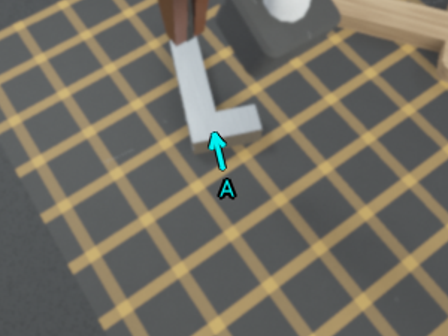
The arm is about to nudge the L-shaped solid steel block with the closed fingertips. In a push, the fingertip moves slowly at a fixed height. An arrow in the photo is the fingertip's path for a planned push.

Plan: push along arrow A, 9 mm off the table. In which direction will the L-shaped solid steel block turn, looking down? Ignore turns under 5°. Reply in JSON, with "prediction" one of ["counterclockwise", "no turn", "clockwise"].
{"prediction": "no turn"}
